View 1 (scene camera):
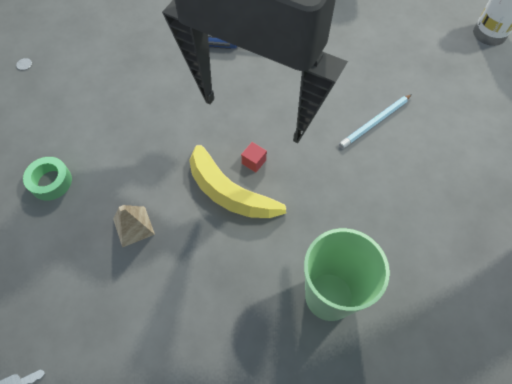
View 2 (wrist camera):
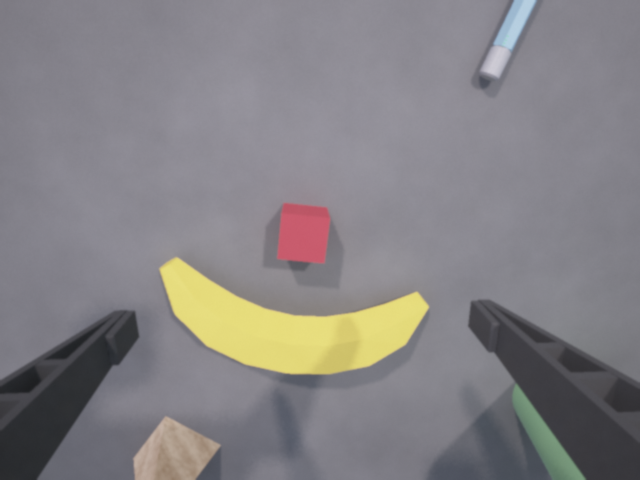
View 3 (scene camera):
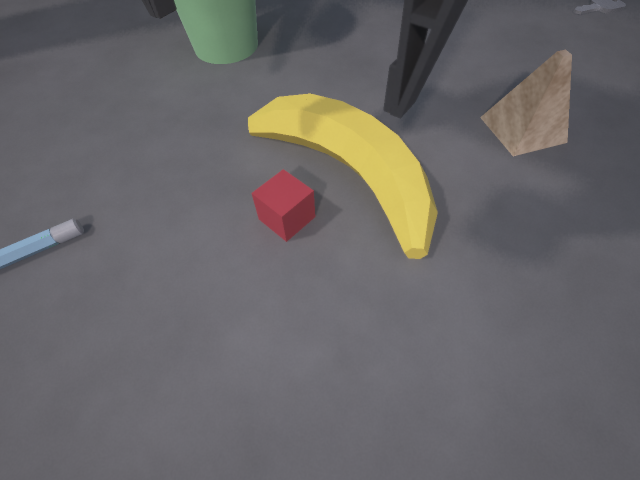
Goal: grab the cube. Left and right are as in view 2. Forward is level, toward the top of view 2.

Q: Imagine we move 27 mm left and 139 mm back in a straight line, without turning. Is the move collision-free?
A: Yes
